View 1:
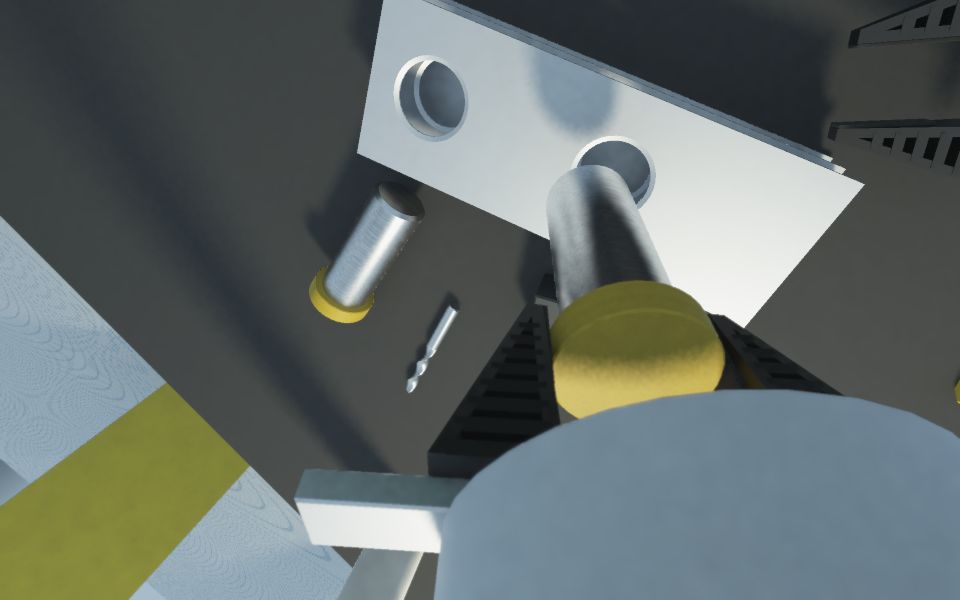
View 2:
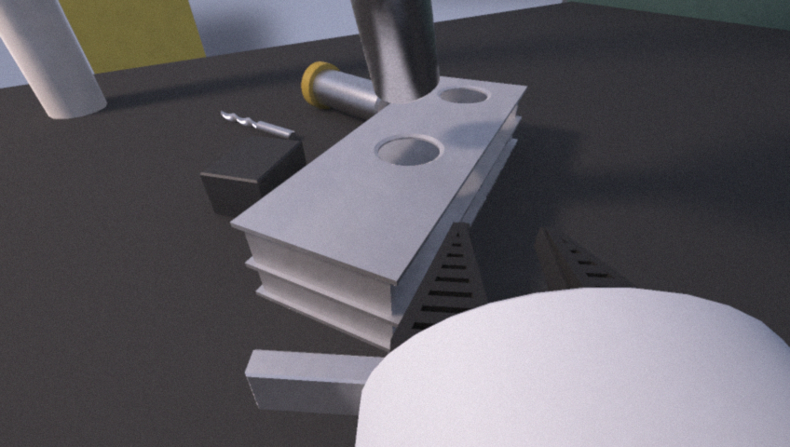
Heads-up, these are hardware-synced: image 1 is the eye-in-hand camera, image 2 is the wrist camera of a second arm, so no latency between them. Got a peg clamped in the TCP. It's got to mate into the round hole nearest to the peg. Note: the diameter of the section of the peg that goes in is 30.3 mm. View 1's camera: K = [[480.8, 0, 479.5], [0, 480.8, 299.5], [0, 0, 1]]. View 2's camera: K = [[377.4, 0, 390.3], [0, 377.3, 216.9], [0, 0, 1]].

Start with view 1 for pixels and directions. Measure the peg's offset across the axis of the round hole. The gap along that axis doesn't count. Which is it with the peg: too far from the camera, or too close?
Too far from the camera, 3 mm.
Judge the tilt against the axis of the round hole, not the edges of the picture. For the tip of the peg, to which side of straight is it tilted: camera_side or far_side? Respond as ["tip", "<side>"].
["tip", "camera_side"]
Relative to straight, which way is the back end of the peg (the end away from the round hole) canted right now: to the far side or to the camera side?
Far side
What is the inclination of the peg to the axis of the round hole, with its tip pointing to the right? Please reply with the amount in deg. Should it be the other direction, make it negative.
-16
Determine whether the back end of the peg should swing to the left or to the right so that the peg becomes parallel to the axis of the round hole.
Left
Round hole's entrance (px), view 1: x=611, y=179
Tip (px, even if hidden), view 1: x=586, y=202
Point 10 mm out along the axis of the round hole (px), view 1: x=609, y=186
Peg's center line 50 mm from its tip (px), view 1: x=608, y=280
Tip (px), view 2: x=407, y=86
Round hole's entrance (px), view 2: x=408, y=148
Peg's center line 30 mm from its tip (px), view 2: x=394, y=20
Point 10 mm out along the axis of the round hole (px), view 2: x=408, y=129
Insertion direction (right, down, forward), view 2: [0.04, 0.80, 0.60]
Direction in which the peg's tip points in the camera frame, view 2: [0.20, 0.62, 0.76]
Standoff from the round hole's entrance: 28 mm
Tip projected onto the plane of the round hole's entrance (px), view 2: x=407, y=142
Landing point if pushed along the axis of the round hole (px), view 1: x=594, y=180
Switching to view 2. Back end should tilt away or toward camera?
away
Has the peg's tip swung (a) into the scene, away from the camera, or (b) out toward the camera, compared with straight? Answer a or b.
a
